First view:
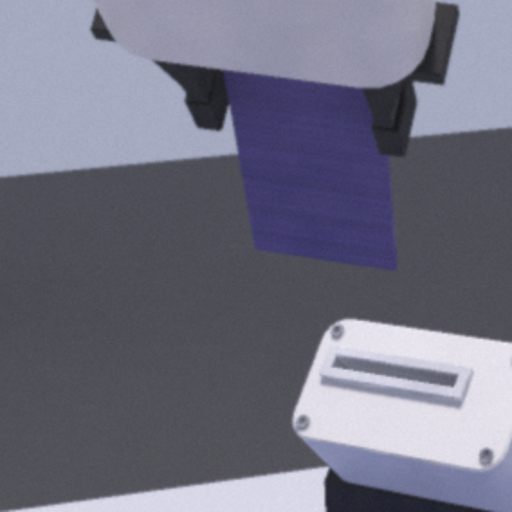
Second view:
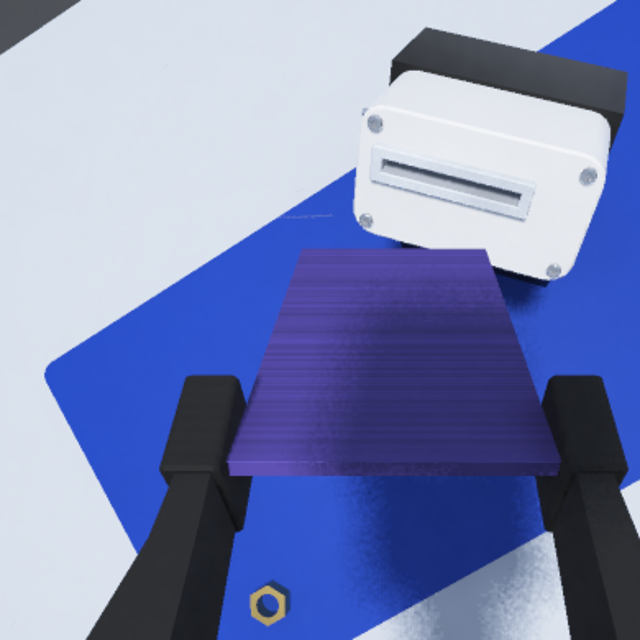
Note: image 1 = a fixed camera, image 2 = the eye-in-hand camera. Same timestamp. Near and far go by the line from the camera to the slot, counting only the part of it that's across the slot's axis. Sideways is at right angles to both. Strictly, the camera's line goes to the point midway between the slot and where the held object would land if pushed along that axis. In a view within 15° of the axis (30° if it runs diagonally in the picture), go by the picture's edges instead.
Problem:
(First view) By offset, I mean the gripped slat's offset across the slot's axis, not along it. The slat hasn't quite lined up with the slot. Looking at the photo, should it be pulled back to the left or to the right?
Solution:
It should be pulled back to the left.
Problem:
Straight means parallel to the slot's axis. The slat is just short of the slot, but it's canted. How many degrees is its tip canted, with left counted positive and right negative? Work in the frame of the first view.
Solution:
+19.2°
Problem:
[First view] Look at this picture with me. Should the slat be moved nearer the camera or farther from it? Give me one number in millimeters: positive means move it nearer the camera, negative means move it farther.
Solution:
+6.2 mm
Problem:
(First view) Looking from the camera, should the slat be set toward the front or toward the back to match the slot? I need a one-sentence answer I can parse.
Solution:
It should be set toward the front.
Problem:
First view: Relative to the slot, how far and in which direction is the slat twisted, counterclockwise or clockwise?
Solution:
It's twisted 8.5° counterclockwise.
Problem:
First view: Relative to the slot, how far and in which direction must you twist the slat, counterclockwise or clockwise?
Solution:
Twist it 8.5° clockwise.
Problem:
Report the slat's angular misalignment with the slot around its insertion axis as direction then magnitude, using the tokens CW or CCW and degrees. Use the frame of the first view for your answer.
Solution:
CCW 8.5
